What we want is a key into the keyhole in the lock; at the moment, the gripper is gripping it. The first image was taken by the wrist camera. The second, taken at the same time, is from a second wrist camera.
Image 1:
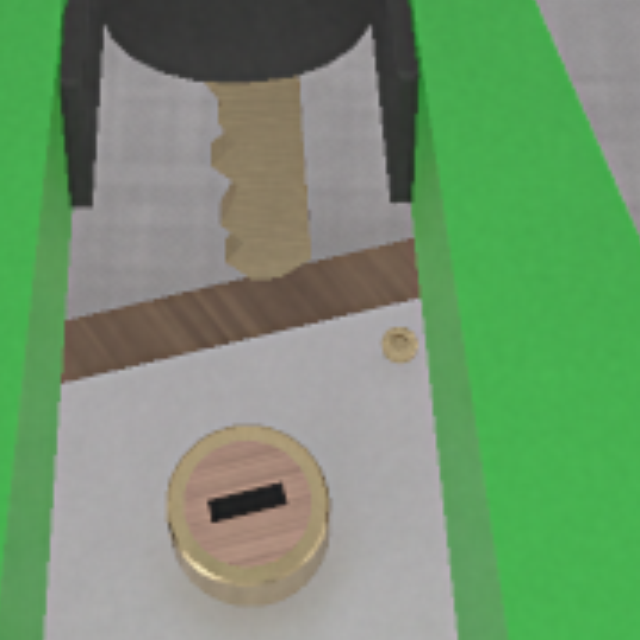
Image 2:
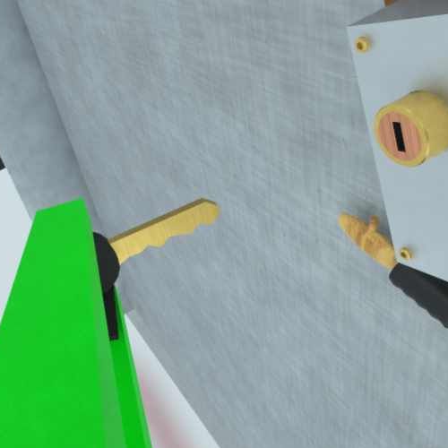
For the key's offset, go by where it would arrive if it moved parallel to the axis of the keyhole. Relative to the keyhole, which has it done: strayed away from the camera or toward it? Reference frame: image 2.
away
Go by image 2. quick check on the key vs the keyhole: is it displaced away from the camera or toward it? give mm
away from the camera, 2 mm
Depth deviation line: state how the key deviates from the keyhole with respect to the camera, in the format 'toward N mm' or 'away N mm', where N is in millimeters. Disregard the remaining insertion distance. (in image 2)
away 2 mm
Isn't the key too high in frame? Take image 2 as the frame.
Yes
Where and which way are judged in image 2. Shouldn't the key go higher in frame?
No
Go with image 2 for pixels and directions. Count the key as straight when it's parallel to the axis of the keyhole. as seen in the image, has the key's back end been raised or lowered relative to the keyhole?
it's been raised.
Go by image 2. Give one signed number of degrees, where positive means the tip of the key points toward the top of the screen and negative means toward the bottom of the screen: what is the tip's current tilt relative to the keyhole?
-4
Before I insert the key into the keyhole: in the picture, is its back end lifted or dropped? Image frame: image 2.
Lifted
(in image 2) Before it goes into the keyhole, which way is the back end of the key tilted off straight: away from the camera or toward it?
The back end is tilted 8° away from the camera.
